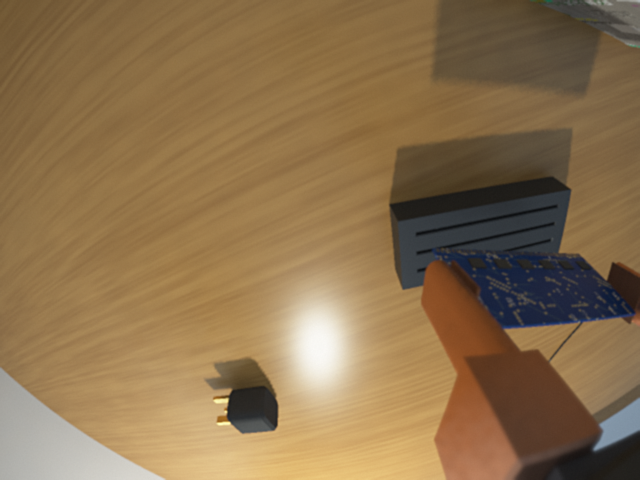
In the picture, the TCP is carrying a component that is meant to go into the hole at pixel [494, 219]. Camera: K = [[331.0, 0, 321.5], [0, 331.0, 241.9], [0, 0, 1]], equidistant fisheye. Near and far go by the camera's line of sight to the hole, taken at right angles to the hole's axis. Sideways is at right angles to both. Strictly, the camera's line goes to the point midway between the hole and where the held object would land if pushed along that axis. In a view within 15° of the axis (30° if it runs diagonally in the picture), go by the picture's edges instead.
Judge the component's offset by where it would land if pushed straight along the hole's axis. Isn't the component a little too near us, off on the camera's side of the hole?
No
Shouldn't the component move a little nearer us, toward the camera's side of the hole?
Yes
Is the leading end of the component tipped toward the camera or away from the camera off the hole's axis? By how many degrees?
away, 5°
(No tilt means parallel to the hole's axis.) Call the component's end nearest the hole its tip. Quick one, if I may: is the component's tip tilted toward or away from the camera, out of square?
Away
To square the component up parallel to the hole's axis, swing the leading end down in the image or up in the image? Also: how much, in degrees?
up, 1°
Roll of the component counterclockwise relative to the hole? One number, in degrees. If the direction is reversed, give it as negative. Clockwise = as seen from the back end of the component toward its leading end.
-13
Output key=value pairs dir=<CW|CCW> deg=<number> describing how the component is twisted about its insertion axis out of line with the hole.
dir=CW deg=13
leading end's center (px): x=515, y=252
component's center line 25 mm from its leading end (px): x=538, y=279
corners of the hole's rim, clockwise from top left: x=419, y=232, x=556, y=205, x=555, y=208, x=419, y=235
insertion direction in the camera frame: [-0.05, -0.54, 0.84]
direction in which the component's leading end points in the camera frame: [0.02, -0.48, 0.88]
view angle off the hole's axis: 42°
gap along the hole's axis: 25.8 mm
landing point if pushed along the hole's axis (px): x=494, y=227
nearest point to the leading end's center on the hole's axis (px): x=517, y=243
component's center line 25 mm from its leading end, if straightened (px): x=540, y=282
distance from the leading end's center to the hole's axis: 5.6 mm
